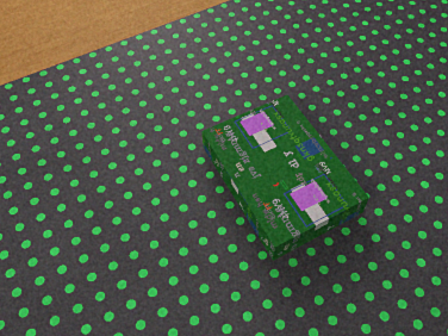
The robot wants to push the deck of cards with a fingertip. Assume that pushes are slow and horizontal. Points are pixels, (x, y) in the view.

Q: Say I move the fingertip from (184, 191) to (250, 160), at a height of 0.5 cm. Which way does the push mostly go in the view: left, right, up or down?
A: right

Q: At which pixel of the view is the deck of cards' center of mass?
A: (280, 170)

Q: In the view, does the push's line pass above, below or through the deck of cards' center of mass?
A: Above it

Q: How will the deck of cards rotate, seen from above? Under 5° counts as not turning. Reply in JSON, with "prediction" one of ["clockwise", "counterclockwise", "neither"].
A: {"prediction": "clockwise"}
